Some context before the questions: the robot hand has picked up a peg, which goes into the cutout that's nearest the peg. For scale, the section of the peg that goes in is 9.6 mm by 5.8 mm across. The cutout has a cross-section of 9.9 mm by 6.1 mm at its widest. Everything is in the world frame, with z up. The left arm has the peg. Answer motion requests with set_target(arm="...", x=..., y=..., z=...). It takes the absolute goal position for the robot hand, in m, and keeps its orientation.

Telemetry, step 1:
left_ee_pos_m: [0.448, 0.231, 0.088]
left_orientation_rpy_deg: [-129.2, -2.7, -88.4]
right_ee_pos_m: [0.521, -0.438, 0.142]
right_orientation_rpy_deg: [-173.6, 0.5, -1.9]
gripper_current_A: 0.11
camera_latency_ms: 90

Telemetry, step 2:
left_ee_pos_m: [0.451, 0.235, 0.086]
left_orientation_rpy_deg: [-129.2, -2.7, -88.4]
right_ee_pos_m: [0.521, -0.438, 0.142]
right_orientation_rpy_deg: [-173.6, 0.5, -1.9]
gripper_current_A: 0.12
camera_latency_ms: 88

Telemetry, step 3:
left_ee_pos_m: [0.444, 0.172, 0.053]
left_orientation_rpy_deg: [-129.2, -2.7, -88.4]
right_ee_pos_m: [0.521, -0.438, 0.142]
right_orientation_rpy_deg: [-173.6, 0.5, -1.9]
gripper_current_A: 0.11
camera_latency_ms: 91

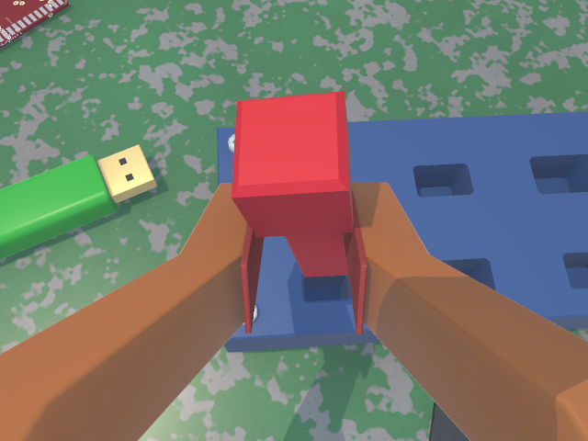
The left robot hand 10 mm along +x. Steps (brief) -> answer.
Now at [0.444, 0.172, 0.053]
Move by [0.010, 0.000, 0.000]
x: 0.444 + 0.010 = 0.454
y: 0.172 + 0.000 = 0.172
z: 0.053 + 0.000 = 0.053
Answer: set_target(arm="left", x=0.454, y=0.172, z=0.053)

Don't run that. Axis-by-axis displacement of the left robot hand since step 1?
[-0.004, -0.059, -0.035]

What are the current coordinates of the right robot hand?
[0.521, -0.438, 0.142]
